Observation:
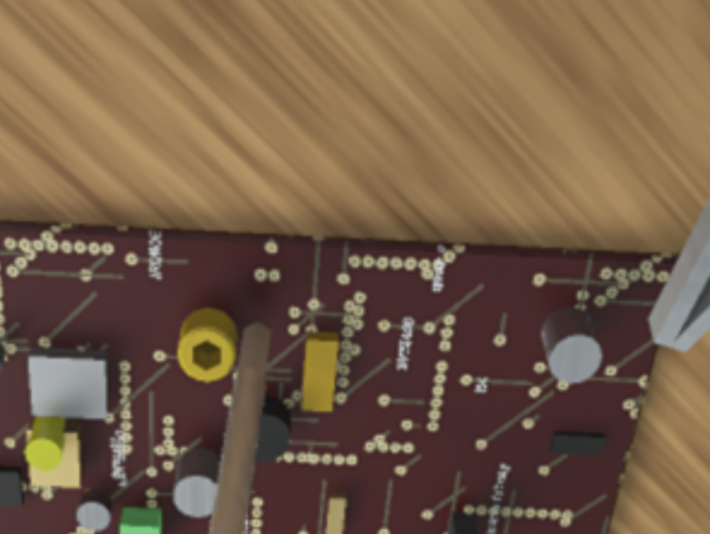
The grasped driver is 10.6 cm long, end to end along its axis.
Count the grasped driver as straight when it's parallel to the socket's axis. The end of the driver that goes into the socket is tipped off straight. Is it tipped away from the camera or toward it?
toward
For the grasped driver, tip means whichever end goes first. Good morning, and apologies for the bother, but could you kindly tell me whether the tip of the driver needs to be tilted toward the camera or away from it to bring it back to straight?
Away
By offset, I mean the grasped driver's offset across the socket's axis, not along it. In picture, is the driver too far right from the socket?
Yes
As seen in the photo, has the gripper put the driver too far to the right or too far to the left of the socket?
It has put it too far to the right.
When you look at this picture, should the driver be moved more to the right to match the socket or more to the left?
left
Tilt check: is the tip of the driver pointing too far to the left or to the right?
right
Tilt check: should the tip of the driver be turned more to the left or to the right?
left
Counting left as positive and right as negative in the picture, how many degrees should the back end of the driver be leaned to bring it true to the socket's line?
-3°
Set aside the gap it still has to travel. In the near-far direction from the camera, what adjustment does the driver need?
Move it farther from the camera.
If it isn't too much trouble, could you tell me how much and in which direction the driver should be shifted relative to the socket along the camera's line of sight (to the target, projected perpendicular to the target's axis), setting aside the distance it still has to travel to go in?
4 mm away from the camera
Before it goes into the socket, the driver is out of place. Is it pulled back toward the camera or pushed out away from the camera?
Pulled back
